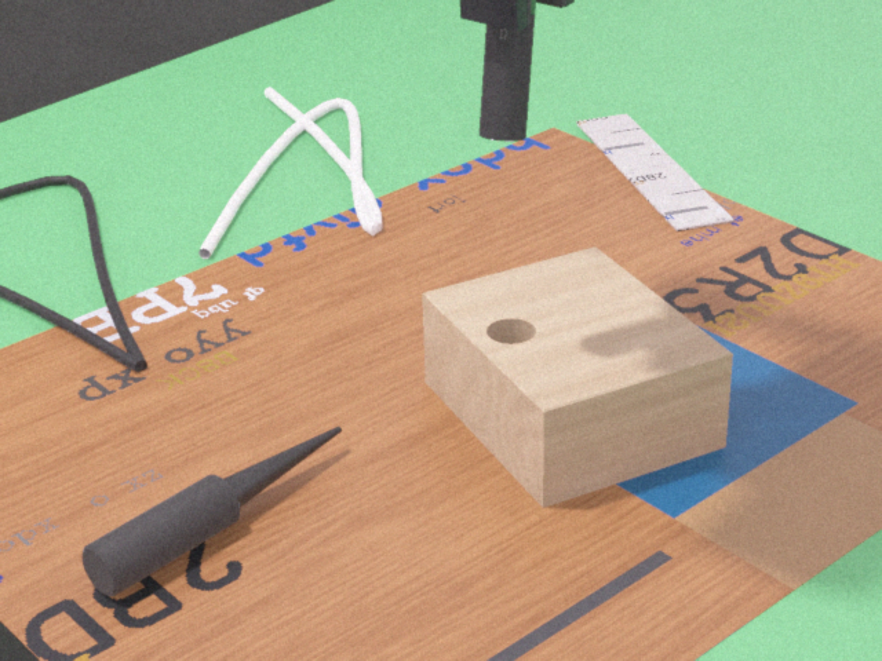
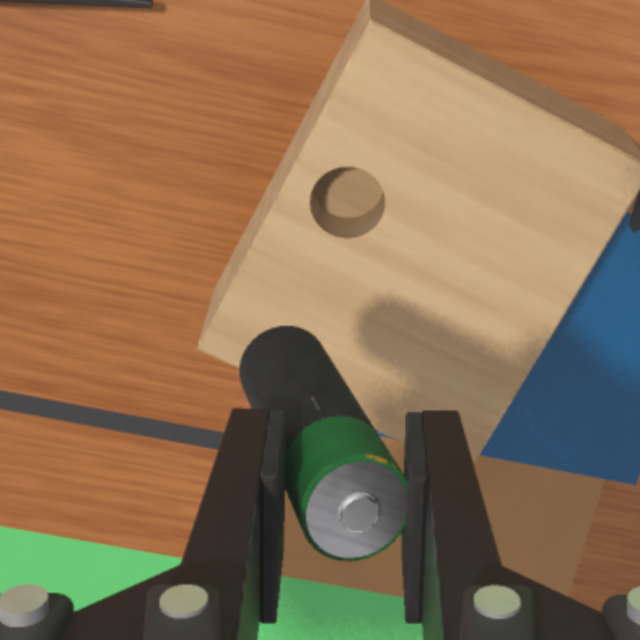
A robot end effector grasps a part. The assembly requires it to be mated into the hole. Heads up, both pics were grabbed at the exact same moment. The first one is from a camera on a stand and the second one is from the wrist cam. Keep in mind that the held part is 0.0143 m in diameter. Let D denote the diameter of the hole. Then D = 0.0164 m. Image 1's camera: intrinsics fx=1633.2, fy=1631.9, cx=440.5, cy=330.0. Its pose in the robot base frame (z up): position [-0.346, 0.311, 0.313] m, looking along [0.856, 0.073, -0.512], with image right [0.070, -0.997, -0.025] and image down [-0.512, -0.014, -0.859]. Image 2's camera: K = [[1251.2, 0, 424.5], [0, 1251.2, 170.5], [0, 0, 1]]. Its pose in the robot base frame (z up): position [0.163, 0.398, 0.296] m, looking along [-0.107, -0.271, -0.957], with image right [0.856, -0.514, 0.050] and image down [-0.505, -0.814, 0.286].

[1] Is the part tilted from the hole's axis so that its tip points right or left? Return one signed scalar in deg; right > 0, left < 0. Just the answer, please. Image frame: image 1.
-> -4

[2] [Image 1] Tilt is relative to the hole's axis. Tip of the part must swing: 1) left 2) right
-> 2

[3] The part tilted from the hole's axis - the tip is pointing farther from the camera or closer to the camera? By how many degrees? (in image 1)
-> closer, 14 degrees

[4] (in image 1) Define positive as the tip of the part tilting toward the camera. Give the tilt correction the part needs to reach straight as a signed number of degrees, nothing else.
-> -14

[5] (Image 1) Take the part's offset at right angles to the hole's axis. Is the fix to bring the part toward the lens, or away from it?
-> Away from the lens, 10 mm.

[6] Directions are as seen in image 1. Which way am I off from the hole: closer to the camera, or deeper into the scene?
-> Closer to the camera.
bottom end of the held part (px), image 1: (502, 137)
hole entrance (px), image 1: (511, 331)
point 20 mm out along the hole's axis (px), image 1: (510, 277)
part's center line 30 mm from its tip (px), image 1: (509, 37)
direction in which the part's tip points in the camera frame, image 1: [-0.06, 0.95, 0.29]
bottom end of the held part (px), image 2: (283, 366)
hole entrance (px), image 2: (347, 202)
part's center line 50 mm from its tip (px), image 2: (357, 509)
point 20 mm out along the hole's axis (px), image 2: (346, 233)
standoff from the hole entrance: 74 mm
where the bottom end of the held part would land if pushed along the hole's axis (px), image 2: (302, 218)
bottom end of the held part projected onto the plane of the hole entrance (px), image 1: (503, 347)

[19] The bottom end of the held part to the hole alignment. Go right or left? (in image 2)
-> right

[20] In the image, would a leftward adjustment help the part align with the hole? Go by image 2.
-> No
